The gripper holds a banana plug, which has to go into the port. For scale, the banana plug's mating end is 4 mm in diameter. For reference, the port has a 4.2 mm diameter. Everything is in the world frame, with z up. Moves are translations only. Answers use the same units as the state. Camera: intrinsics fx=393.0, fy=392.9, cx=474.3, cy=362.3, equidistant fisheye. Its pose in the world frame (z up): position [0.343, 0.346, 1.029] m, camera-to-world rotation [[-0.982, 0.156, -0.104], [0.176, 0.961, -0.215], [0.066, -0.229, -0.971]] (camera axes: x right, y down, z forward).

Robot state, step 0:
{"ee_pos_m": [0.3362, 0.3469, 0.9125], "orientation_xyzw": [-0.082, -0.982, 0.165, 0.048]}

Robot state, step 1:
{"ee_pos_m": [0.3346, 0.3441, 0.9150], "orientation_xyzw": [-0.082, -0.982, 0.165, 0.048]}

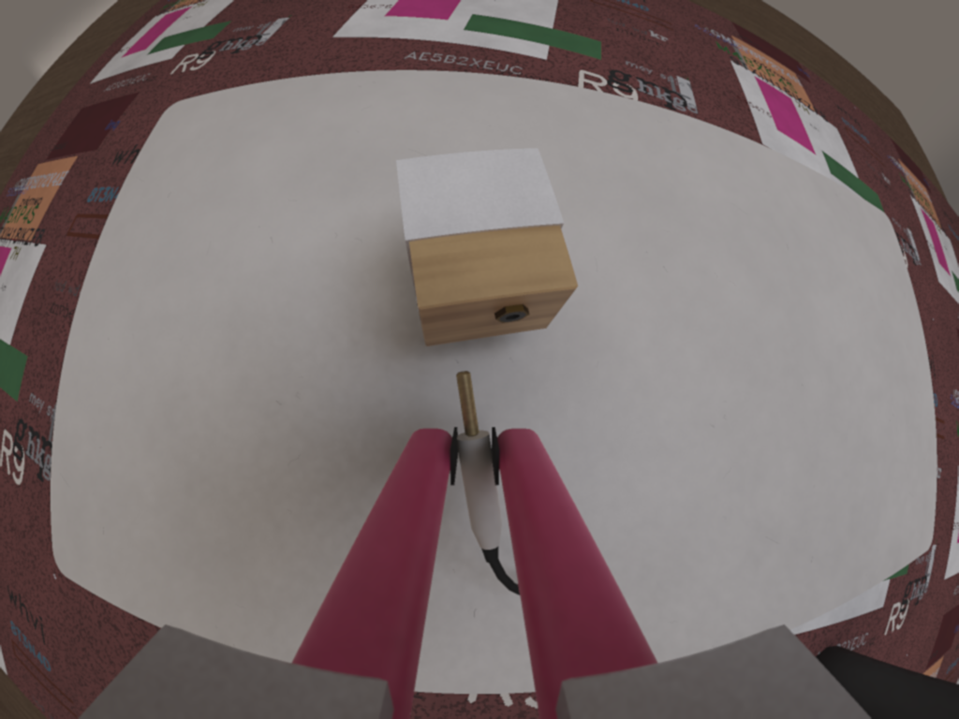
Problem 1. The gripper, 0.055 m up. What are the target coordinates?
[0.3346, 0.3441, 0.9700]
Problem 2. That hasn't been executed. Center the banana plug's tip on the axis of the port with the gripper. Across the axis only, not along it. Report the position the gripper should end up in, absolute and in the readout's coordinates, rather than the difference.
[0.3173, 0.3441, 0.9124]
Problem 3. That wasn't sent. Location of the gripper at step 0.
[0.3362, 0.3469, 0.9125]
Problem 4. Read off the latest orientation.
[-0.082, -0.982, 0.165, 0.048]
